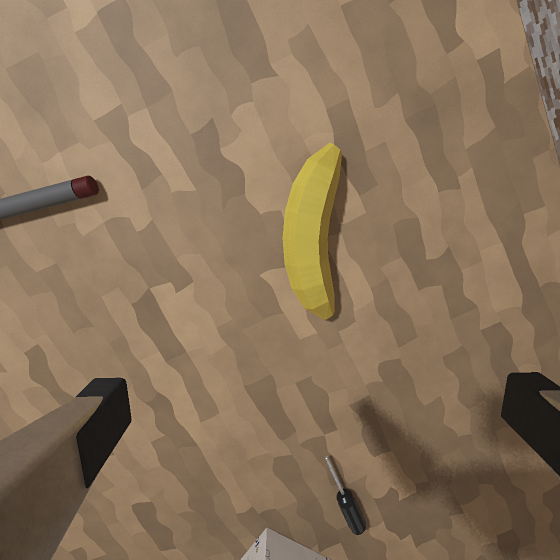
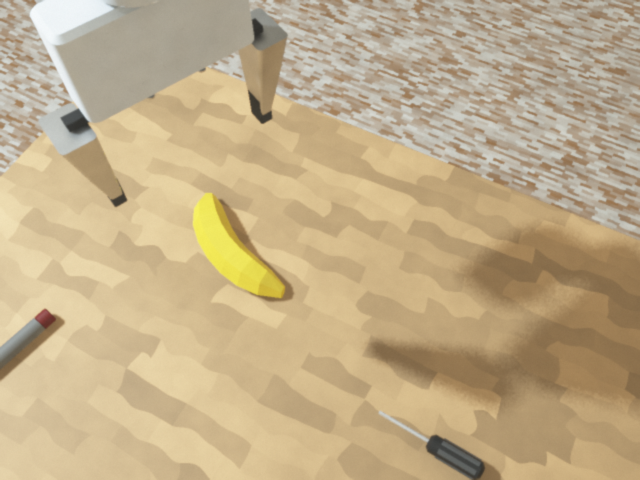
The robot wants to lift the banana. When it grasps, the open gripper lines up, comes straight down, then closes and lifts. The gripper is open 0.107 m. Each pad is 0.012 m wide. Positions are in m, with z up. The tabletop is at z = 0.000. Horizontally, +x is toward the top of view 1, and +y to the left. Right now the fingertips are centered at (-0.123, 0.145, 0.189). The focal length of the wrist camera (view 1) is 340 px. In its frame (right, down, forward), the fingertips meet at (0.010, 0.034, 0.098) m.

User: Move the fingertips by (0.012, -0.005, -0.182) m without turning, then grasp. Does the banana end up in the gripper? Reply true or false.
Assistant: true

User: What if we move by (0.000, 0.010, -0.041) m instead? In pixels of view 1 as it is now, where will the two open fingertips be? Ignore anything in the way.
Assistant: (149, 340) and (414, 337)

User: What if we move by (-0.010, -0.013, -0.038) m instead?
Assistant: (204, 366) and (469, 363)
